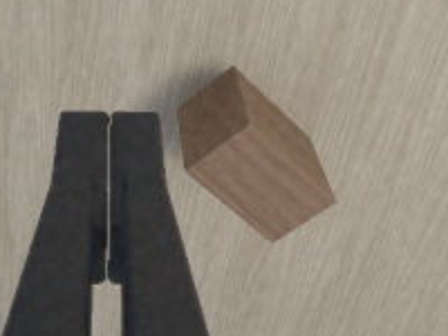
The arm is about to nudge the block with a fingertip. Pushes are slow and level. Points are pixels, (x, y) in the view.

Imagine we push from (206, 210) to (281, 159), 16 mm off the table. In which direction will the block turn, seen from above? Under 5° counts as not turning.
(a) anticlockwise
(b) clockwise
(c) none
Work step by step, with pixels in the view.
In the view, it goes mostly right.
The center of mass is at (252, 153). Projected to the push's height, it's at (249, 144).
The push's line passes below the center of mass.
Pushing right, below the center of mass, turns it counterclockwise.
Answer: a
